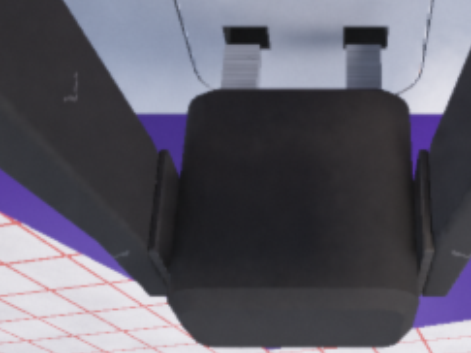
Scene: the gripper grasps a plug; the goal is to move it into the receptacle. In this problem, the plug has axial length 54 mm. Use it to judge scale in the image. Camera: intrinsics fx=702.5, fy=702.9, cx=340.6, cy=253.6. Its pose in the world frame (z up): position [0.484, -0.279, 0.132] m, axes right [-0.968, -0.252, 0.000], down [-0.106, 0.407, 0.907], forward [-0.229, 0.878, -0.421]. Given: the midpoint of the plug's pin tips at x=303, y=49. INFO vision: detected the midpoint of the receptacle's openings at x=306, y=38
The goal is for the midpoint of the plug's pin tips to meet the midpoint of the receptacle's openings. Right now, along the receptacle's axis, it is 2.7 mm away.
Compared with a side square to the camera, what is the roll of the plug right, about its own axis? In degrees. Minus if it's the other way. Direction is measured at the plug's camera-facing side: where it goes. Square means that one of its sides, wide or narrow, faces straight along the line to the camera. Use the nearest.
-4
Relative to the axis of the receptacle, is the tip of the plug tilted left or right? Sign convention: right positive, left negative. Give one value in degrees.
0
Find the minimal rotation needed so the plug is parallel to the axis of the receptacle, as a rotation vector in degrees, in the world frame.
[0, 0, 0]
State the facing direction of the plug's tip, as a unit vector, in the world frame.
[0.00, 0.00, -1.00]
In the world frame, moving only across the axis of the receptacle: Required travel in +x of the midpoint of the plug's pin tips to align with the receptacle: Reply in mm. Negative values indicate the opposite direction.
-0.4
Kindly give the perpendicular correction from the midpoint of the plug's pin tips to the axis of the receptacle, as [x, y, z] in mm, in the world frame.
[-0.4, -0.2, 0.0]
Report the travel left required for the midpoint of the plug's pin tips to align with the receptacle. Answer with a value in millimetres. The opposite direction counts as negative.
-0.5
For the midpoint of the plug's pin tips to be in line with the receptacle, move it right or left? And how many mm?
right, 0.5 mm
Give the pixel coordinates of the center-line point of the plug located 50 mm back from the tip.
x=295, y=304
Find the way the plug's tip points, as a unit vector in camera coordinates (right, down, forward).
[0.00, -0.91, 0.42]
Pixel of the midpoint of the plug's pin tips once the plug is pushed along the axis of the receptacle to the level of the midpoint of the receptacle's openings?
x=303, y=38
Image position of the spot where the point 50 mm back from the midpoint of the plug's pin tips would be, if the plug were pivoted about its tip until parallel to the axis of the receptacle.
x=296, y=304
